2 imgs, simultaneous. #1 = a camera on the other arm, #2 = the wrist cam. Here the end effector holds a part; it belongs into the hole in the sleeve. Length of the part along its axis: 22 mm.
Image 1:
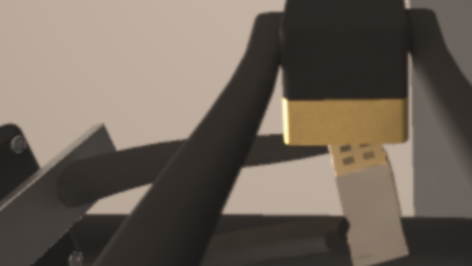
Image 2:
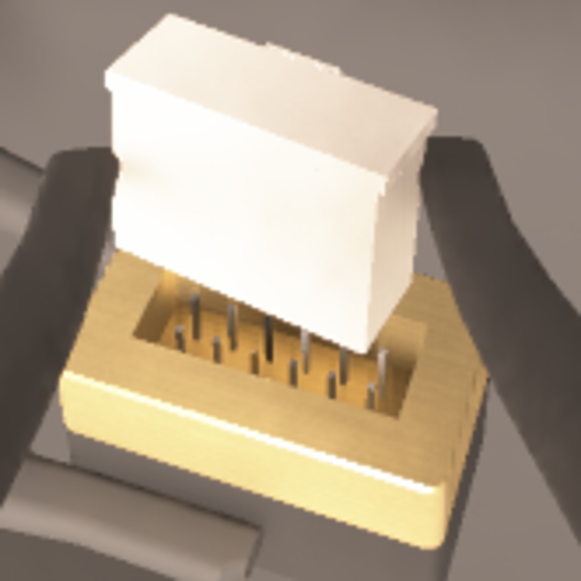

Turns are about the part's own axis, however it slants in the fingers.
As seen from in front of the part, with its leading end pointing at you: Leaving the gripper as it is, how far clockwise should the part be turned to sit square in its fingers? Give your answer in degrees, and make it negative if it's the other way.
+30
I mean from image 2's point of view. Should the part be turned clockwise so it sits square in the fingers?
no
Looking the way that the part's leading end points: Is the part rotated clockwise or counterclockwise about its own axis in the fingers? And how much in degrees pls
30° clockwise
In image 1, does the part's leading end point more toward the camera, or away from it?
toward
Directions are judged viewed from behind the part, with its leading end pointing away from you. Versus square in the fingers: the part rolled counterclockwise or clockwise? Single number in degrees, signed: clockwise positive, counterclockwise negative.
+30
